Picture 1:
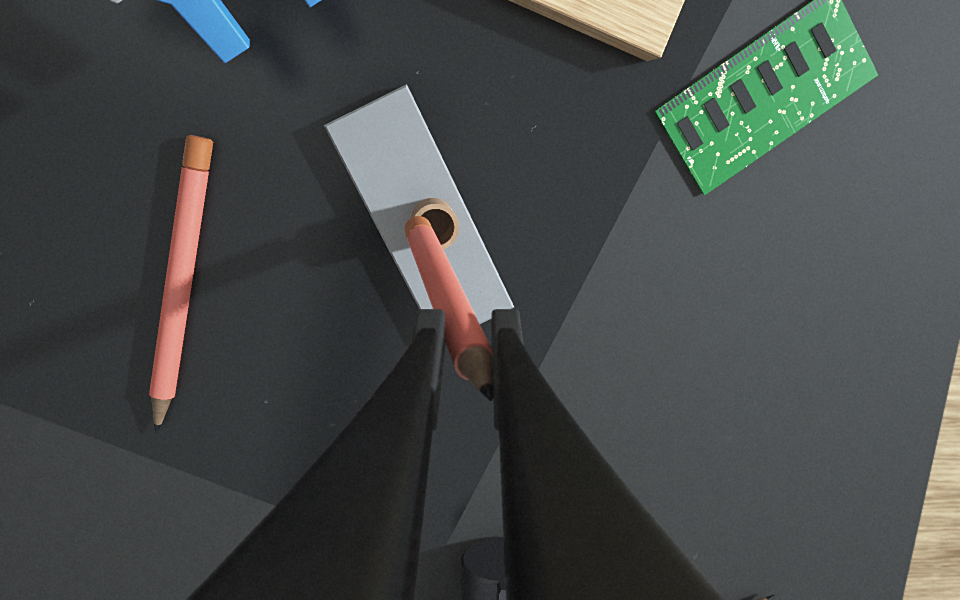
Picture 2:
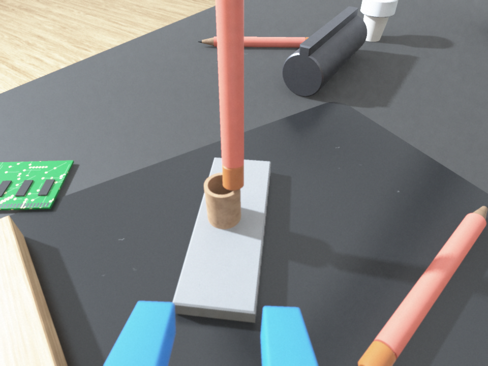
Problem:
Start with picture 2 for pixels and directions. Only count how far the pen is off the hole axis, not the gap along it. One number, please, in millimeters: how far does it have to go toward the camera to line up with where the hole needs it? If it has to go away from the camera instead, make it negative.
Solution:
-4.5 mm
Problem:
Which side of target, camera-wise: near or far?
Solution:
Near.
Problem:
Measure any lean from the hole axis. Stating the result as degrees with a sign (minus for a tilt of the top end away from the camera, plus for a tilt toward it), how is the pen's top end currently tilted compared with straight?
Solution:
-11°
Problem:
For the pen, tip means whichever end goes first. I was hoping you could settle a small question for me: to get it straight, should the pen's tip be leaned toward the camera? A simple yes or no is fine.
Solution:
No
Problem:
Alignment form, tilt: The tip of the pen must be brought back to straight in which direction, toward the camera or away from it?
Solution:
The tip must be brought back 11° away from the camera.
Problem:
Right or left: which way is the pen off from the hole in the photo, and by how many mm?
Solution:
Right, 5.7 mm
